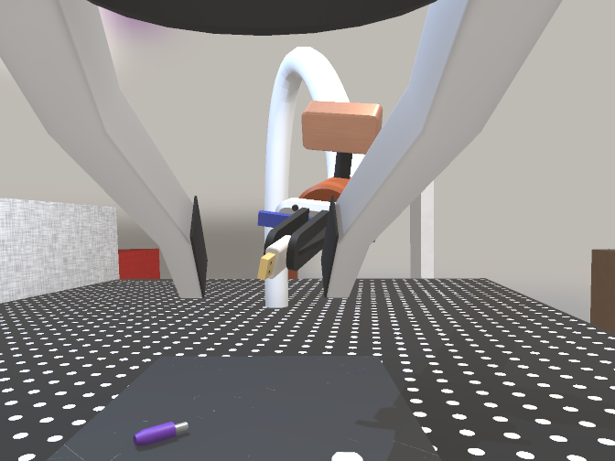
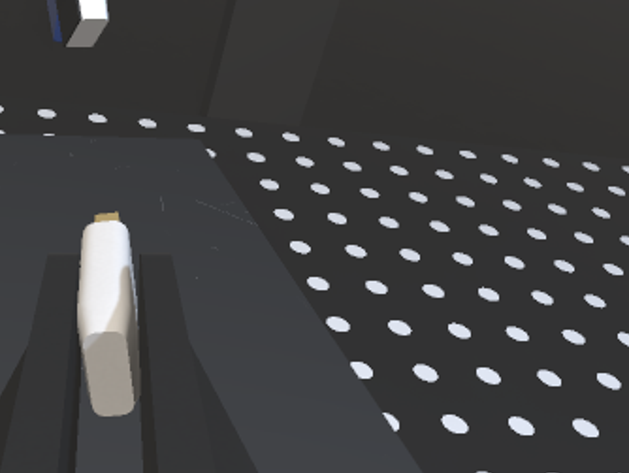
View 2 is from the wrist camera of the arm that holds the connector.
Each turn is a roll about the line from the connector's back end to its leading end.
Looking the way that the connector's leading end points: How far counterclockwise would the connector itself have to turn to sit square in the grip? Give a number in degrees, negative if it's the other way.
-6.8
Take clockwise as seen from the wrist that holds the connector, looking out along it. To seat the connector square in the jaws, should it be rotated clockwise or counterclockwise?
clockwise
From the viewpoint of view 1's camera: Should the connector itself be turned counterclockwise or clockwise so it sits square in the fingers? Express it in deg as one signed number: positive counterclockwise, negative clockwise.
+6.8
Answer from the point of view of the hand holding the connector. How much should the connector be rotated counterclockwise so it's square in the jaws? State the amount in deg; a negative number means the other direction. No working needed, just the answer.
-6.8
